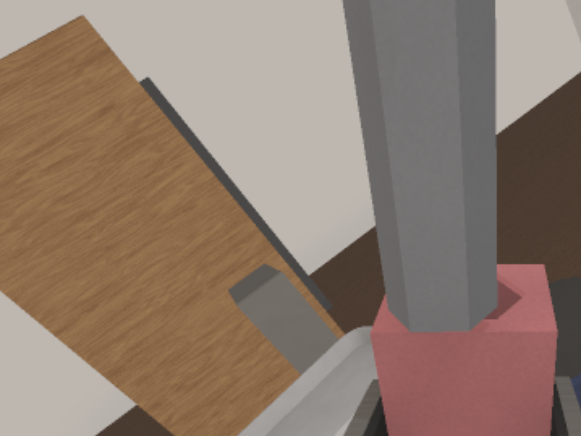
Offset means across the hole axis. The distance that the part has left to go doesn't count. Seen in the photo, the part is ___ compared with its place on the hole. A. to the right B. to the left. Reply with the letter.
B

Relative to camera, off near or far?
Near

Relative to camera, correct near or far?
Far
